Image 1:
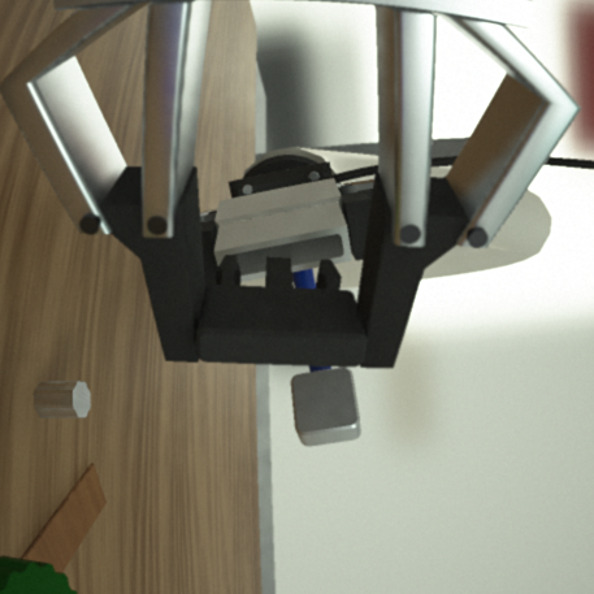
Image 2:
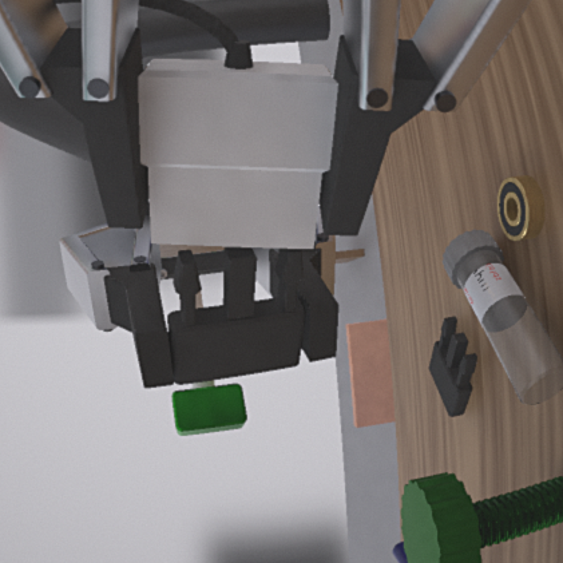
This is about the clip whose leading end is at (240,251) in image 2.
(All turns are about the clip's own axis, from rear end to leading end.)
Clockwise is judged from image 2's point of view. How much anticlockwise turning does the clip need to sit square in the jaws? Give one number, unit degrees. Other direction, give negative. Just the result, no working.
-2.1

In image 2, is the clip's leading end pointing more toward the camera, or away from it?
toward

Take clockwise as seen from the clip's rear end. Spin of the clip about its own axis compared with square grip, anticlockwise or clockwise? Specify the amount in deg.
clockwise, 2.1 degrees
